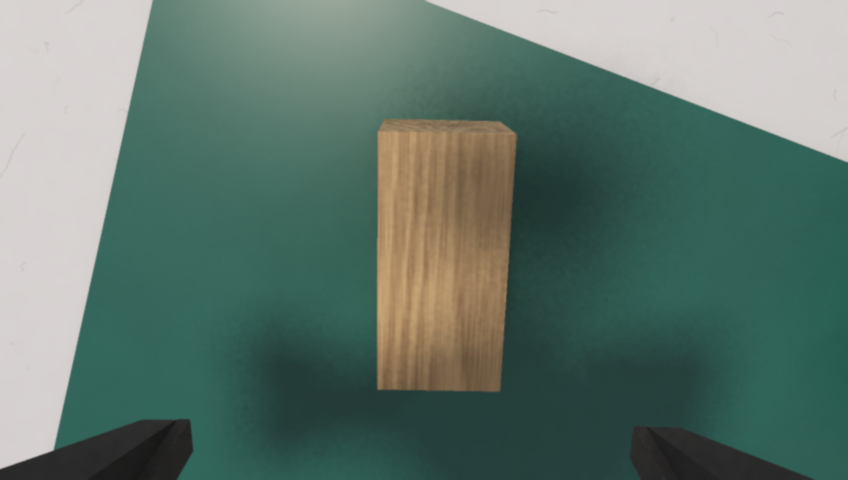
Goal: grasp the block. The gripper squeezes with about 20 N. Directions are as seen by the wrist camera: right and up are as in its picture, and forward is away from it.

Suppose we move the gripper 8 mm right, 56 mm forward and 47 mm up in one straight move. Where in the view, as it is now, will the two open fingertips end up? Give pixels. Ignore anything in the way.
(304, 179) and (586, 184)

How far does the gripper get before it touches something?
About 63 mm

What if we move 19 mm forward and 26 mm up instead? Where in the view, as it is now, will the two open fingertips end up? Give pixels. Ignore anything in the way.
(229, 271) and (598, 278)

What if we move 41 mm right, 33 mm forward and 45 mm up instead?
(437, 179) and (767, 186)
